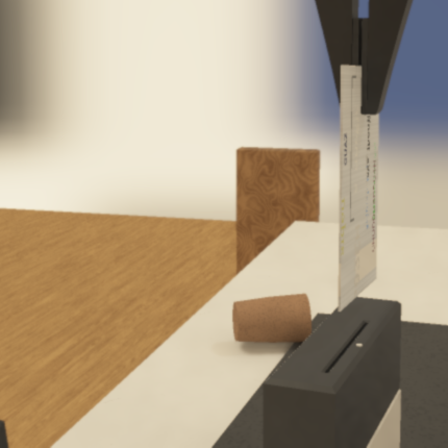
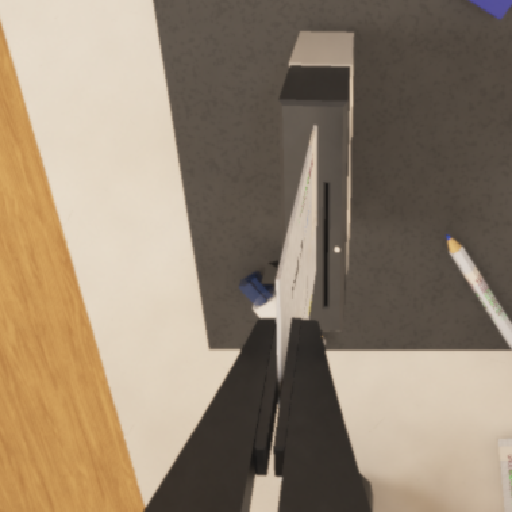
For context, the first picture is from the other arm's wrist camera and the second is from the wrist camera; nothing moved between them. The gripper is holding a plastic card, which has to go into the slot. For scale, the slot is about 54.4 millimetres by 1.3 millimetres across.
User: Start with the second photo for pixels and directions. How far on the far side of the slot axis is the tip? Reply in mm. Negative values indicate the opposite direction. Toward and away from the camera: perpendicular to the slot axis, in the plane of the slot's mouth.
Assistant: -26

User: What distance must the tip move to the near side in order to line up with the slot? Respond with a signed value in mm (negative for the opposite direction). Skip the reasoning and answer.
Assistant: -26
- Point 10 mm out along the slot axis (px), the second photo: [324, 265]
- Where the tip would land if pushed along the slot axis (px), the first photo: [358, 320]
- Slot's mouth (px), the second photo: [326, 248]
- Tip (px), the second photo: [315, 199]
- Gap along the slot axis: 10 mm
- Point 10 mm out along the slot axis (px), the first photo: [348, 316]
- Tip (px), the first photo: [358, 294]

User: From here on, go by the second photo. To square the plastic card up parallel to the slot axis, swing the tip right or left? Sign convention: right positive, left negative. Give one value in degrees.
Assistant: -1.1
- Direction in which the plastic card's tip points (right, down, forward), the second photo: [0.09, -0.33, 0.94]
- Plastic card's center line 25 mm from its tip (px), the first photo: [359, 228]

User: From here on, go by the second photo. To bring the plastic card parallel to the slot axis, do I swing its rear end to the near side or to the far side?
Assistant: Far side

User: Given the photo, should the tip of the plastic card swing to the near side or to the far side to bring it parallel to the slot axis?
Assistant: Near side
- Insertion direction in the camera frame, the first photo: [-0.01, 0.99, 0.12]
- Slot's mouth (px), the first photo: [347, 344]
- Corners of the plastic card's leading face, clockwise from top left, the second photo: [314, 128], [316, 128], [316, 264], [313, 264]
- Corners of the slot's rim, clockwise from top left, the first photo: [364, 321], [367, 321], [328, 371], [324, 370]
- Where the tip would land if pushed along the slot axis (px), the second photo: [317, 184]

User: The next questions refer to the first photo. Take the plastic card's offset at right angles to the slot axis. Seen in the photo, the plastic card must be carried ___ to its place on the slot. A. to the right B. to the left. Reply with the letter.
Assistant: B

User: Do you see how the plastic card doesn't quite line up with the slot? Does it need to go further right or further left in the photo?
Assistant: It needs to go further left.
